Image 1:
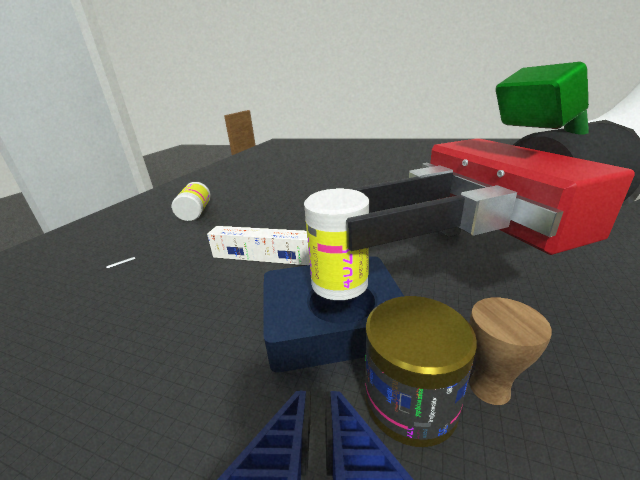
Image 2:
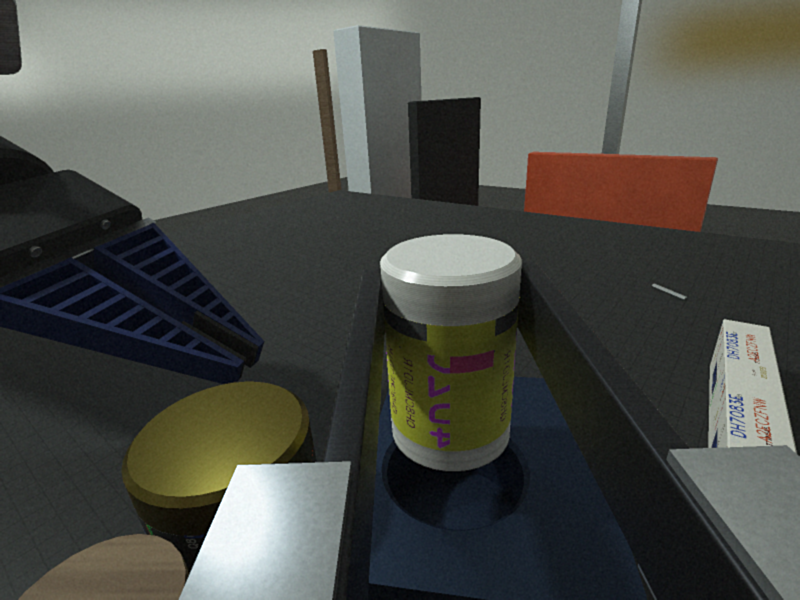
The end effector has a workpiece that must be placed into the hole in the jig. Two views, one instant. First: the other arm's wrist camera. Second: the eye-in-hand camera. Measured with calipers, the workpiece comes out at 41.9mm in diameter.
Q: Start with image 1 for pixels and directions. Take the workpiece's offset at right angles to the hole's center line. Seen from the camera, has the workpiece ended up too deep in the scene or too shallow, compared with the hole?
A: Too shallow
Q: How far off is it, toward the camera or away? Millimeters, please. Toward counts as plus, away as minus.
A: +1.9 mm
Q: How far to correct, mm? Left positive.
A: -1.2 mm
